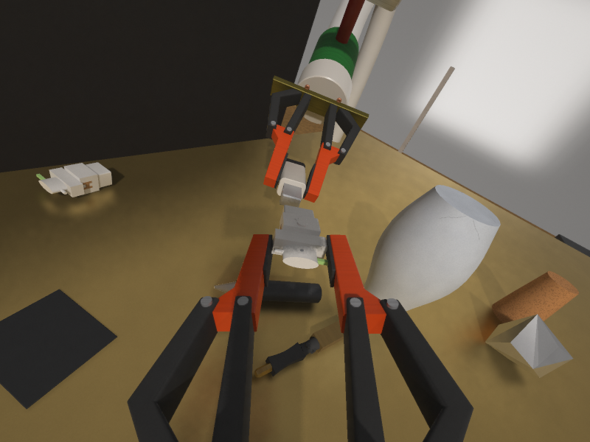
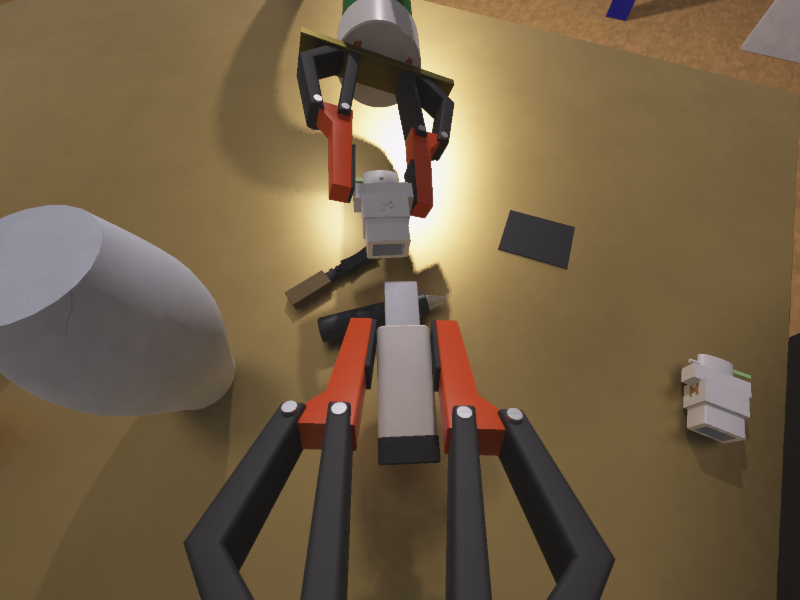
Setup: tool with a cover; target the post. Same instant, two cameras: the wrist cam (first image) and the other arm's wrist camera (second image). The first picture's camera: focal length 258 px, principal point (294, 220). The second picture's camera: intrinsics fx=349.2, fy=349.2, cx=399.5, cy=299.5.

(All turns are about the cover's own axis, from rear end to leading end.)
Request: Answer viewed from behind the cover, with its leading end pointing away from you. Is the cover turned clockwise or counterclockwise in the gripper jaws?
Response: Clockwise
